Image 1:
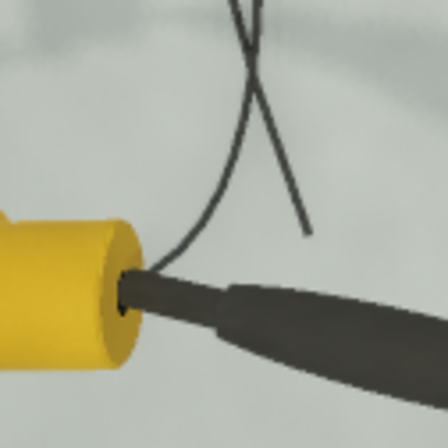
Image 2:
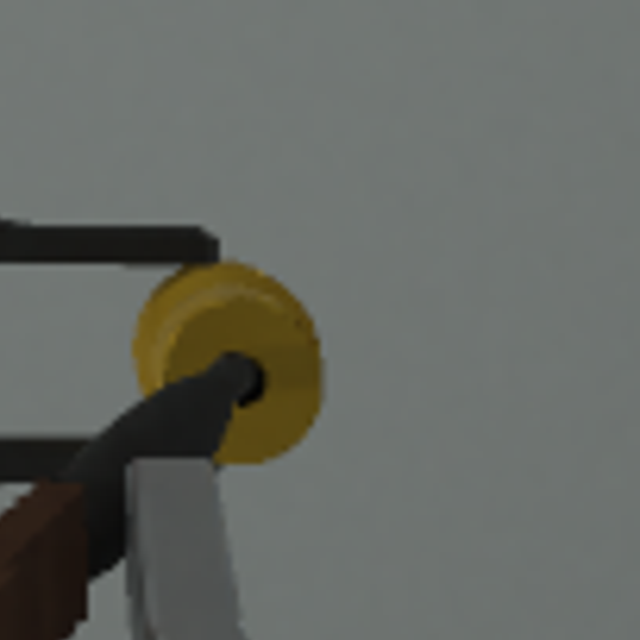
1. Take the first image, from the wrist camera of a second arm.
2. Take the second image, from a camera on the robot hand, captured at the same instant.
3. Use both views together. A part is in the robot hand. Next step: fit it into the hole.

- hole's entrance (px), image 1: x=123, y=293
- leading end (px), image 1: x=128, y=287
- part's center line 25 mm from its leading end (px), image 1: x=370, y=346
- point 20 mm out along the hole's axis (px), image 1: x=334, y=290
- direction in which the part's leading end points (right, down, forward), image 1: [-0.91, -0.08, 0.41]
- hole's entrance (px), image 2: x=242, y=380
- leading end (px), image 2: x=234, y=372
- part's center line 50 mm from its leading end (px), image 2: x=25, y=586
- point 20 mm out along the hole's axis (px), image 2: x=266, y=417
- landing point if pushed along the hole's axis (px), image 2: x=233, y=371
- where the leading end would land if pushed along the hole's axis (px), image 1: x=121, y=287
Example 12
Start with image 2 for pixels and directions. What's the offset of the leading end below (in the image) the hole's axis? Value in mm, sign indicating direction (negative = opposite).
-0.8
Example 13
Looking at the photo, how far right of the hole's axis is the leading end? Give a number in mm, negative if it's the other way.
-0.7
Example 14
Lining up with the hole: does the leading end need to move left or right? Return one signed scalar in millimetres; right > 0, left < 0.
0.7
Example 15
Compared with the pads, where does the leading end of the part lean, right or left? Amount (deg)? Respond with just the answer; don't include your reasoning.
right, 20°
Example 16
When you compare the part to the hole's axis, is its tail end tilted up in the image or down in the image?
down
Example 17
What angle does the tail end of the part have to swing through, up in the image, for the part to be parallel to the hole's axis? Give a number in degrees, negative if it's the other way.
7
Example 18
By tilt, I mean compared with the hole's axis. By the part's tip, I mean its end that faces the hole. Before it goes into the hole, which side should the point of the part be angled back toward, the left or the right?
It should be angled back toward the left.
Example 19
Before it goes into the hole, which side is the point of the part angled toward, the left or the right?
It's angled toward the right.
